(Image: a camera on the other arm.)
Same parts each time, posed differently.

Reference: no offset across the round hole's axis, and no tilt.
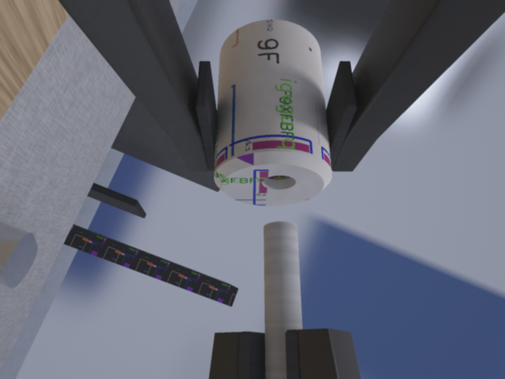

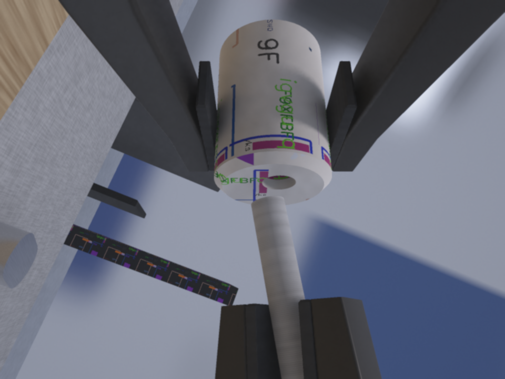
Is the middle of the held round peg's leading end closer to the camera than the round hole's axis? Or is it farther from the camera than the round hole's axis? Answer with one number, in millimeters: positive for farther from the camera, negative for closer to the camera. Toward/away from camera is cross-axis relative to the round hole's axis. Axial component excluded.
-2.0
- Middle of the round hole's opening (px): [279, 182]
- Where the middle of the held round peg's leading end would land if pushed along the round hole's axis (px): [267, 179]
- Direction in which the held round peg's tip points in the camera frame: [-0.17, -0.92, 0.35]
